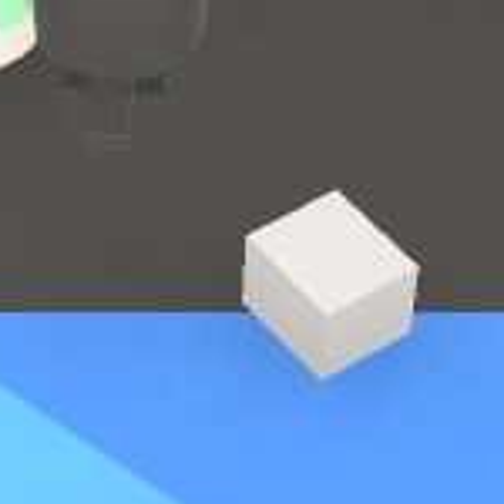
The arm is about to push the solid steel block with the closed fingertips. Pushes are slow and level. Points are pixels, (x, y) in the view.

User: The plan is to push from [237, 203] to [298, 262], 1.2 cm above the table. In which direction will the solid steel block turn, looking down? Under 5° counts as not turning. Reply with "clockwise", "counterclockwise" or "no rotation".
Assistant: no rotation
